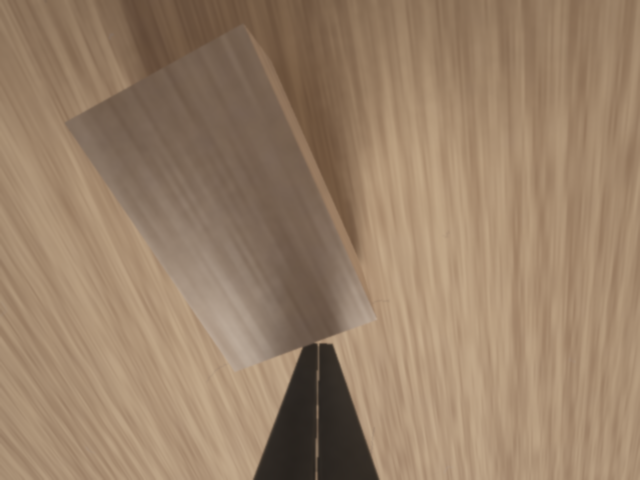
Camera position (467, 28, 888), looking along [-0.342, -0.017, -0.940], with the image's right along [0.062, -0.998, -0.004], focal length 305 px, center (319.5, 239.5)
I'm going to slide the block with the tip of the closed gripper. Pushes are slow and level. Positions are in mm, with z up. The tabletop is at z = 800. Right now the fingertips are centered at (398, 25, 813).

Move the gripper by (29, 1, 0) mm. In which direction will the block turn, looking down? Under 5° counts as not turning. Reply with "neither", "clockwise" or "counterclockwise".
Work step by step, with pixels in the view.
The push goes from (318, 364) to (320, 281).
In the view, it goes mostly up.
The center of mass is at (253, 213).
The push's line passes right of the center of mass.
Pushing up, right of the center of mass, turns it counterclockwise.
Answer: counterclockwise

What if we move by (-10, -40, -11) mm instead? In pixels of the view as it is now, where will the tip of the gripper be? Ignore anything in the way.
(427, 369)

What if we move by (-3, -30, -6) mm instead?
(405, 363)
